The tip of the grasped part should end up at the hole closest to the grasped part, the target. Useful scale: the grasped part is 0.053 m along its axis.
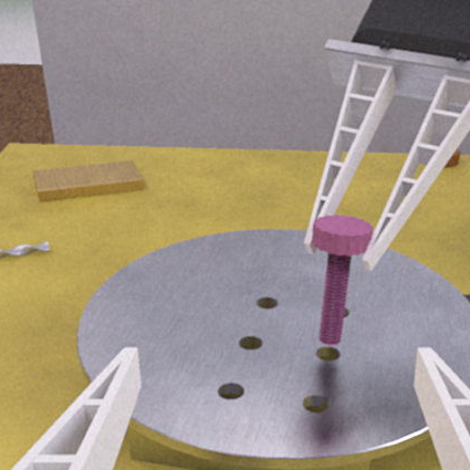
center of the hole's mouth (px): [328, 353]
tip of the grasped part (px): [329, 340]
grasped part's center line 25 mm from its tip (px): [335, 288]
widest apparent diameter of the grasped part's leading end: 22 px
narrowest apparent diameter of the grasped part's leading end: 11 px
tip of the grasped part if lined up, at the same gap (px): [329, 340]
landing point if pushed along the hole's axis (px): [328, 354]
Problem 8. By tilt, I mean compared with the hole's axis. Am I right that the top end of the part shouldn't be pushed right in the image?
Yes
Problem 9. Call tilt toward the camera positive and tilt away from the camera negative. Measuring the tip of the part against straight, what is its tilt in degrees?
+6°
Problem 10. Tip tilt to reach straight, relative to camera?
6° away from the camera.
